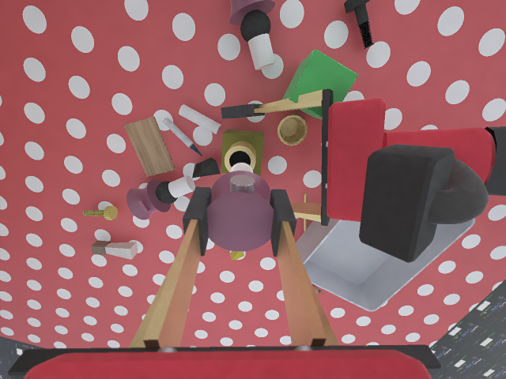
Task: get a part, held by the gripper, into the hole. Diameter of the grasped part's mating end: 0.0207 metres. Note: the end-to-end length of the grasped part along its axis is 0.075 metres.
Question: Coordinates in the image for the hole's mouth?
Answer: (239, 161)

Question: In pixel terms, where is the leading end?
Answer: (241, 172)

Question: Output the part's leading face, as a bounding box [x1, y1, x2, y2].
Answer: [230, 162, 252, 182]

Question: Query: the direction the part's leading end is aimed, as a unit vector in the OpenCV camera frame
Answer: [-0.03, -0.48, 0.88]

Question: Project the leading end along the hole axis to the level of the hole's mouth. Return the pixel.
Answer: (243, 166)

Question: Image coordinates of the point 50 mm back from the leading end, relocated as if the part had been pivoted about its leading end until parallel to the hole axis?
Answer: (235, 194)

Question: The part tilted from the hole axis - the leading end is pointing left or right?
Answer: left

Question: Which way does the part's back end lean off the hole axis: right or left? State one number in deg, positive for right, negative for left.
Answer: 6

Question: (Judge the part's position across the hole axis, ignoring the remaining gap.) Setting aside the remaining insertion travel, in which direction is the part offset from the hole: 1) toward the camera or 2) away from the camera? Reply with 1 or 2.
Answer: 2

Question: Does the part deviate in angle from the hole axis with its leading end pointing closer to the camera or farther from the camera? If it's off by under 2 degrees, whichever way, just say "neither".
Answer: closer

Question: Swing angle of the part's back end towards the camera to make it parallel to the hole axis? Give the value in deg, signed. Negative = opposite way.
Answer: 5
